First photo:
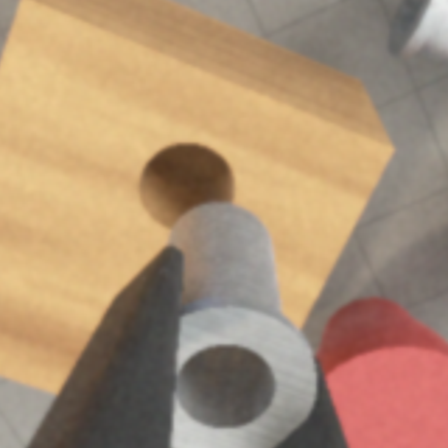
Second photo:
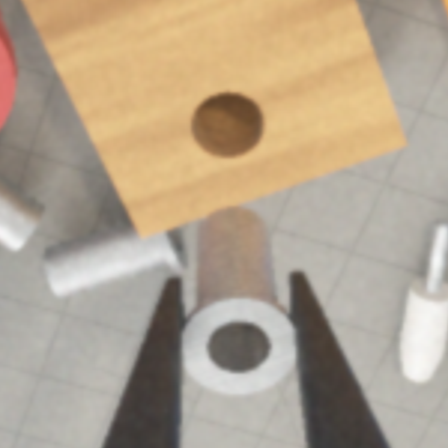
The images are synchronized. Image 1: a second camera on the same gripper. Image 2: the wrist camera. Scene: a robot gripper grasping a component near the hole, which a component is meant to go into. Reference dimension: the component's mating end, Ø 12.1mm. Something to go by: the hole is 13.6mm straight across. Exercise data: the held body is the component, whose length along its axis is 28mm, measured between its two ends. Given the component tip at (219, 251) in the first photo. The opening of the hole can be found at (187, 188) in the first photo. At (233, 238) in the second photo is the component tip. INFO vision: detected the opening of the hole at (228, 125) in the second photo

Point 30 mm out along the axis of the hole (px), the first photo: (185, 286)
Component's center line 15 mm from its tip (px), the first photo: (222, 315)
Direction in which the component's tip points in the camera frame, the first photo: [-0.02, -0.46, 0.89]
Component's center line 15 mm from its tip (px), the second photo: (236, 292)
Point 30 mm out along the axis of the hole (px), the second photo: (232, 209)
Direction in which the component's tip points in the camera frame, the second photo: [-0.03, -0.42, 0.90]
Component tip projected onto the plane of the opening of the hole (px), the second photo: (228, 153)
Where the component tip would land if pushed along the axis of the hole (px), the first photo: (215, 159)
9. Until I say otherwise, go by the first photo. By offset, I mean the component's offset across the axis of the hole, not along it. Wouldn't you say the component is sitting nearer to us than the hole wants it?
Yes
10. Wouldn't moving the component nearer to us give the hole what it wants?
No
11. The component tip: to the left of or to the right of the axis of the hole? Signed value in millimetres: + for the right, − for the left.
+3.9
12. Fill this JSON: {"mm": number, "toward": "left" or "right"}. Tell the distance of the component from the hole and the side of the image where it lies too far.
{"mm": 3.9, "toward": "right"}
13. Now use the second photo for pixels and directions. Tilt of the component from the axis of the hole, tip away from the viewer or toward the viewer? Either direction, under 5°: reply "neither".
neither
